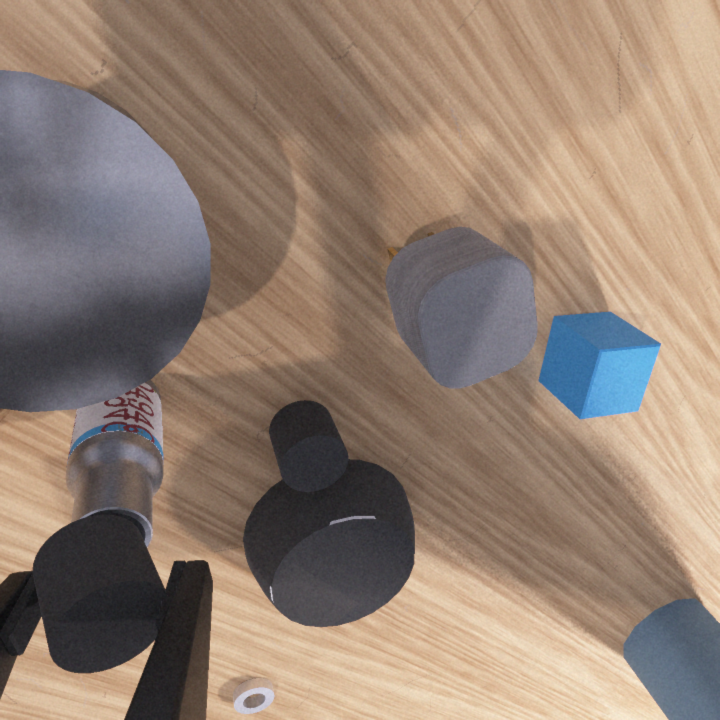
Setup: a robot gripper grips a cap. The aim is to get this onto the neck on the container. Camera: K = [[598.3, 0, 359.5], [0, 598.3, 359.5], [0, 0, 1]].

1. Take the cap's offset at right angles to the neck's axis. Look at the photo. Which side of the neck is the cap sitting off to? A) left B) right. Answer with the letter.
A
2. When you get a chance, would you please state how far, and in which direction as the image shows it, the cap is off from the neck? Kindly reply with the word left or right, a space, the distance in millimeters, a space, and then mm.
left 4 mm
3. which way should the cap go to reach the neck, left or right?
right
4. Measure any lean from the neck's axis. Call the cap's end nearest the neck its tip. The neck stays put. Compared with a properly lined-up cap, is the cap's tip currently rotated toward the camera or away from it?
The tip is rotated 4° away from the camera.
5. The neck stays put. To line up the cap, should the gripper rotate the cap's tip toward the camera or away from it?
Rotate the tip 4° toward the camera.
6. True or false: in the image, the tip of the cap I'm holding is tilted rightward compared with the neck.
False
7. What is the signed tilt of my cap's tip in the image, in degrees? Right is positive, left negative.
-15°
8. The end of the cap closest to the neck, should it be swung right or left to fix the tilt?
It should be swung right.
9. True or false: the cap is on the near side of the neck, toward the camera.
False
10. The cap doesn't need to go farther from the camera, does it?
No, it doesn't.
